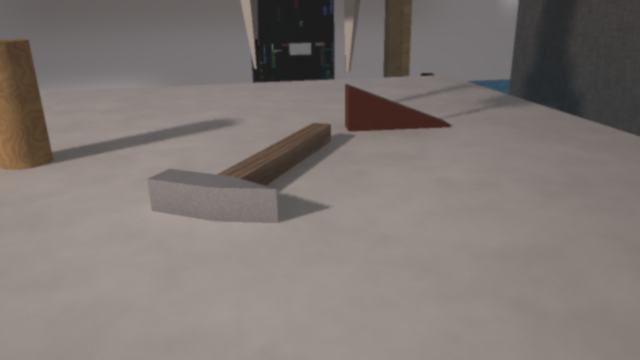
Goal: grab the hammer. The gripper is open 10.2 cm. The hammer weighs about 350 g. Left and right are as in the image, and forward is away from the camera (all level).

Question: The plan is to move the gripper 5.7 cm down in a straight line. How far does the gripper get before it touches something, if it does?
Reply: All the way
